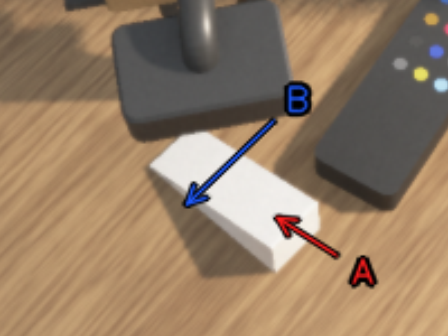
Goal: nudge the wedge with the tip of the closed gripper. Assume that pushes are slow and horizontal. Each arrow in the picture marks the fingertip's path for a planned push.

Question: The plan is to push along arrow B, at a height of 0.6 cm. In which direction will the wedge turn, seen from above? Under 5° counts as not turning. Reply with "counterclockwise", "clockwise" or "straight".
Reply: counterclockwise
